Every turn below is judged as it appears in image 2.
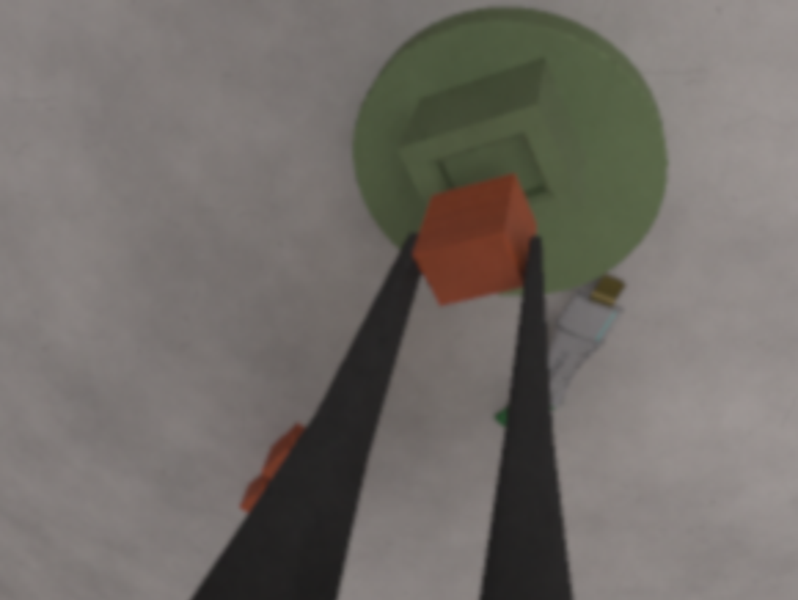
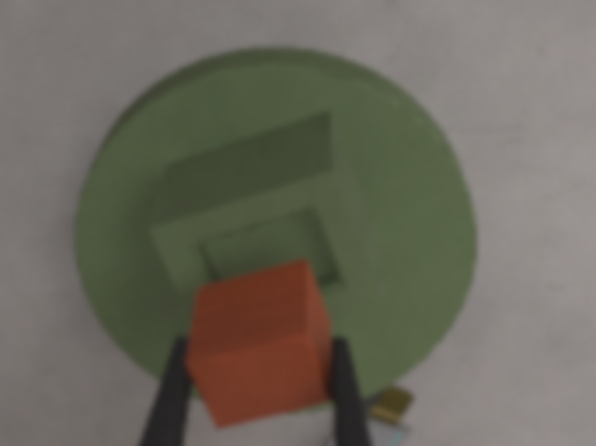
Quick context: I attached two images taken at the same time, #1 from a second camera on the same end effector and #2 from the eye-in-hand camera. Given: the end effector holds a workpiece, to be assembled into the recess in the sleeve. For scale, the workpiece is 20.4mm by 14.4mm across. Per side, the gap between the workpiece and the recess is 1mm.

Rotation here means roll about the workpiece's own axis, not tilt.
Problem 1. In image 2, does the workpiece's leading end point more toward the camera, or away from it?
away

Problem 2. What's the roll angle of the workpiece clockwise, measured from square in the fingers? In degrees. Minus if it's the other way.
-18
